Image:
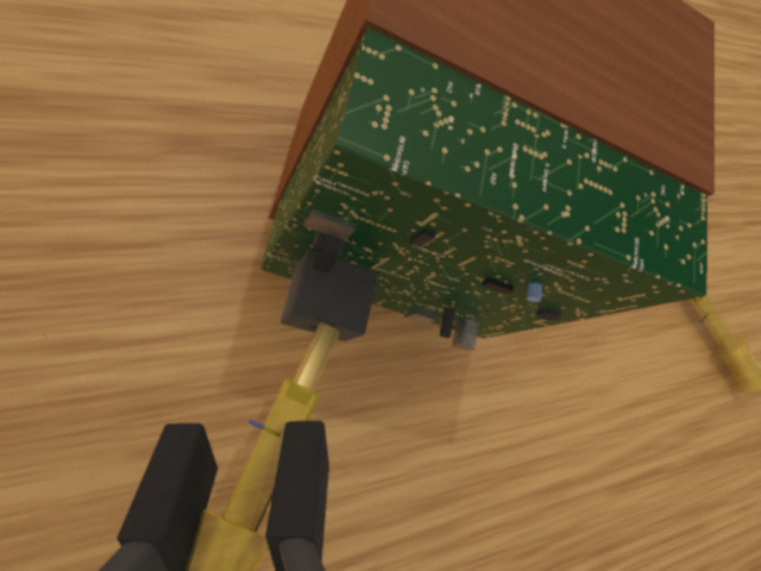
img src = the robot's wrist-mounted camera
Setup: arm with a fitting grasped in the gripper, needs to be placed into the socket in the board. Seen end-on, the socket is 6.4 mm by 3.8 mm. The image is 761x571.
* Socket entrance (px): [321, 329]
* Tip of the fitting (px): [329, 327]
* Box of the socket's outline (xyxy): [309, 325, 332, 332]
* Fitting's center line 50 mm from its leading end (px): [229, 545]
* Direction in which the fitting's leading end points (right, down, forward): [0.35, -0.82, 0.46]
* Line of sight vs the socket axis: 79.3°

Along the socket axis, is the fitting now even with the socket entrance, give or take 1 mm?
Yes
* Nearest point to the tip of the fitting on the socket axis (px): [320, 331]
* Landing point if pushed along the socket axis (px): [330, 325]
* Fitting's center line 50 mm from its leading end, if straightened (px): [274, 552]

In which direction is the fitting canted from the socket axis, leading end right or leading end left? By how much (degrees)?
Right, 10.4°

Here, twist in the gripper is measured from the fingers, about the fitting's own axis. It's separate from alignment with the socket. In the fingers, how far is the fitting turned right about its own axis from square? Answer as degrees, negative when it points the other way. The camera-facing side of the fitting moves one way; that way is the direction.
25.0

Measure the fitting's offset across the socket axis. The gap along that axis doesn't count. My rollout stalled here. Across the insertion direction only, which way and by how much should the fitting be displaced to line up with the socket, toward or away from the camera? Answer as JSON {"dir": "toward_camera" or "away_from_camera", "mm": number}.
{"dir": "away_from_camera", "mm": 8.2}

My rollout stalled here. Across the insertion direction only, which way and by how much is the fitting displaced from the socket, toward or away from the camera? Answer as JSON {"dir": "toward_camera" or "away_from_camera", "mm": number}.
{"dir": "toward_camera", "mm": 8.2}

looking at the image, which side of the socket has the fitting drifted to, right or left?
right

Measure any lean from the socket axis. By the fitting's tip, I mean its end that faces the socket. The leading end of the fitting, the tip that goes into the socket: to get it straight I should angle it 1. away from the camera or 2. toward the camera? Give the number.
2
